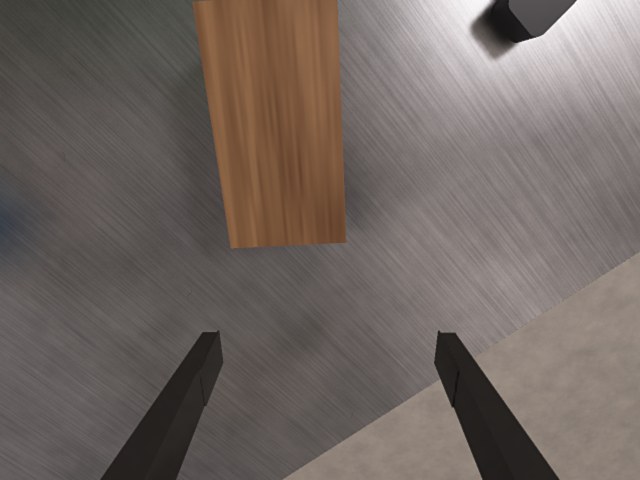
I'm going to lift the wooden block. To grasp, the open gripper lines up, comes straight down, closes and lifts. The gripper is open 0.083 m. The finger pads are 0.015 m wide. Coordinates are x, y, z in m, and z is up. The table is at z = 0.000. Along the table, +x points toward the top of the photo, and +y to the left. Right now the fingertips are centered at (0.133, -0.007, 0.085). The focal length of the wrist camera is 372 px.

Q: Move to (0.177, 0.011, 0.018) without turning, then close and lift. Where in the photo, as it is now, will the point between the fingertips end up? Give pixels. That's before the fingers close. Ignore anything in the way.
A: (293, 193)

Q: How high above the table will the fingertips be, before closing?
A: 0.018 m

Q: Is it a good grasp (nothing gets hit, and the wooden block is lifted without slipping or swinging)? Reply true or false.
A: true

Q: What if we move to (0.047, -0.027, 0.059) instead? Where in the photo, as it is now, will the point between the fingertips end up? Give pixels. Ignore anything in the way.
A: (364, 450)

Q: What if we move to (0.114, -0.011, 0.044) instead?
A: (335, 326)
